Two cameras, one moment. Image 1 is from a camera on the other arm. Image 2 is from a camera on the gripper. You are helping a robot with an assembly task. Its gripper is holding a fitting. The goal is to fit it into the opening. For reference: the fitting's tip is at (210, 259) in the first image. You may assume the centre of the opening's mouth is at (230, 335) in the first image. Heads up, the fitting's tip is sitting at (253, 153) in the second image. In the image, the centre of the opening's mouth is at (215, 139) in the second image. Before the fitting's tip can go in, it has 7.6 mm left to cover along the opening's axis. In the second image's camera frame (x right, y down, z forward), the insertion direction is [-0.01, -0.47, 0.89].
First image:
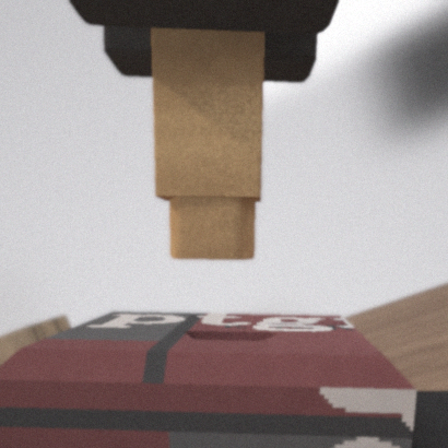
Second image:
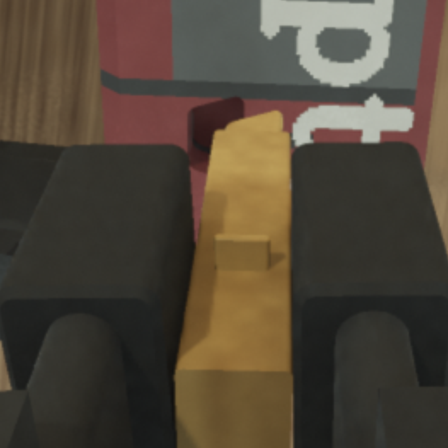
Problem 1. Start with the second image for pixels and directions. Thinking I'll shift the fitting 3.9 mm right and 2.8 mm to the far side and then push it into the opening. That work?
No. That move goes the wrong way. Shift the fitting 3.9 mm left and 2.8 mm to the far side. Then slide it straight in.
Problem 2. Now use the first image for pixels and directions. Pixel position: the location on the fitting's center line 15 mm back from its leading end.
(210, 107)
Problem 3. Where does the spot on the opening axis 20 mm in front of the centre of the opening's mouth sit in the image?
(231, 127)
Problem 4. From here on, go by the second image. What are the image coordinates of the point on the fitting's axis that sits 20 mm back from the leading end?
(245, 271)
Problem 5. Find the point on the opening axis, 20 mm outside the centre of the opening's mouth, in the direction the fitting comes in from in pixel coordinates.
(199, 242)
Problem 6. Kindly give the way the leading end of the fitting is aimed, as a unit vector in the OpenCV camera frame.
[-0.01, -0.47, 0.89]
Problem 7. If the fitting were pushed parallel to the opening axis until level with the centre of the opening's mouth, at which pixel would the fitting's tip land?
(255, 120)
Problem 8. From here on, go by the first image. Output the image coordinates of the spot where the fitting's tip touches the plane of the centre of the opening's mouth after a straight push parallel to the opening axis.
(210, 329)
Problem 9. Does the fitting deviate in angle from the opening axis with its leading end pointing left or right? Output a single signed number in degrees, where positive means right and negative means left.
0
